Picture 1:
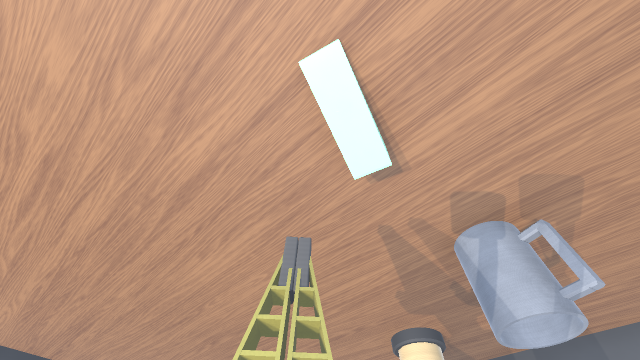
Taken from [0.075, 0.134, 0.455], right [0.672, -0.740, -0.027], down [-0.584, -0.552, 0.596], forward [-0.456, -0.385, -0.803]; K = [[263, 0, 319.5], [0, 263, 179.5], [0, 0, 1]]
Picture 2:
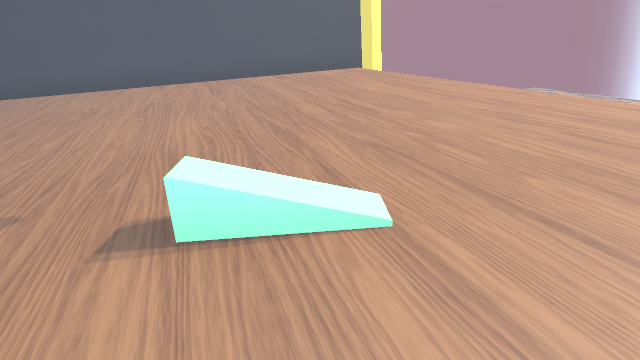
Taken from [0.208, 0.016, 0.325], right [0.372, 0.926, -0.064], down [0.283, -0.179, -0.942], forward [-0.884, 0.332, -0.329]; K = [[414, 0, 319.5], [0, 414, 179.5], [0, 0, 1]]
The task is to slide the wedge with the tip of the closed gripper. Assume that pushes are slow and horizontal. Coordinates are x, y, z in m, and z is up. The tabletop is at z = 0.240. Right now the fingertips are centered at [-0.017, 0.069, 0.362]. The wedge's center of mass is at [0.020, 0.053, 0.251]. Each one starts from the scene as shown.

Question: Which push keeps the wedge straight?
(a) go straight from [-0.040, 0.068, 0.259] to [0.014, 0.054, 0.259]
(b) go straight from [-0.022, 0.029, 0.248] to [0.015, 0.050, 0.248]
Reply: (a)
